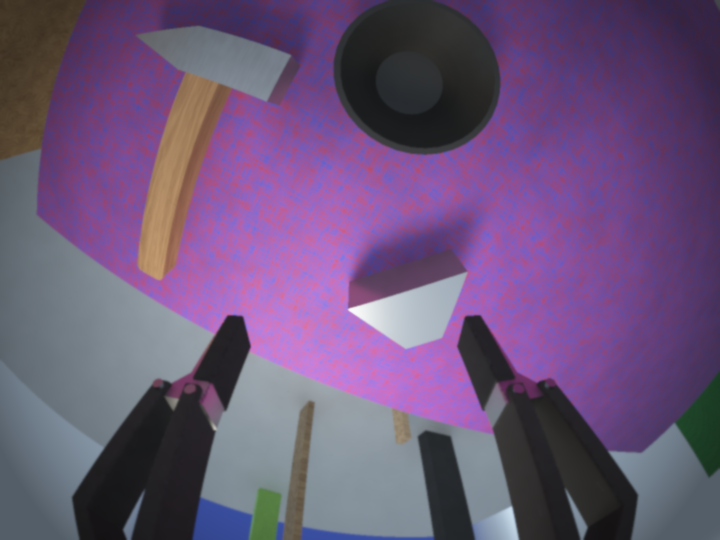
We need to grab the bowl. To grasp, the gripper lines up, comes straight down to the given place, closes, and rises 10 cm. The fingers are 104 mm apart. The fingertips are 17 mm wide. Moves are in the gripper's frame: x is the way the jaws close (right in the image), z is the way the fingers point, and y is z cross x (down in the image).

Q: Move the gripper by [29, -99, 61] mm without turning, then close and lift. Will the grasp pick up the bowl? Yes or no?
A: Yes

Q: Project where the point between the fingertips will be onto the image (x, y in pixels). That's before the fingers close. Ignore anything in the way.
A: [407, 115]

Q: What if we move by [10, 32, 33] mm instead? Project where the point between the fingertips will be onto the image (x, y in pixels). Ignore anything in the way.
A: [369, 340]

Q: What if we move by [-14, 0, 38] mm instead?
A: [330, 292]

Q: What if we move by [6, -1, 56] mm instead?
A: [362, 277]
